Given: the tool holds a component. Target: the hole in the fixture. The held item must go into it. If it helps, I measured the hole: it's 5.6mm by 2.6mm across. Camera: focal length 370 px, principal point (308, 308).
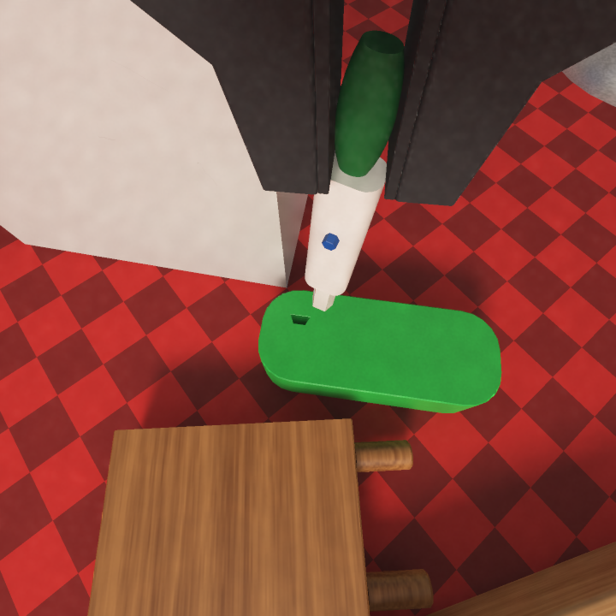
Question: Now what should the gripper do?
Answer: Swing the component's top 3 degrees to the left, pivoting on its tip. Twist it 16 degrees anticlockwise, as seen from its top. Shift the component 5.3 mm to the left and 1.9 mm away from the viewer. Then guide it straight in.
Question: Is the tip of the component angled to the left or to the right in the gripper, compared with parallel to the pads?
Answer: left
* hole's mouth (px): (299, 319)
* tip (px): (320, 305)
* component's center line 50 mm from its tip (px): (359, 138)
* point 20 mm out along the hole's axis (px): (298, 289)
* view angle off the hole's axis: 21 degrees
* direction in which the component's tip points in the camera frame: [-0.06, 0.38, 0.92]
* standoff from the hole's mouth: 15.5 mm
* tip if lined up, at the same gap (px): (298, 297)
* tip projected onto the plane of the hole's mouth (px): (318, 326)
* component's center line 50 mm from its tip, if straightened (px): (336, 136)
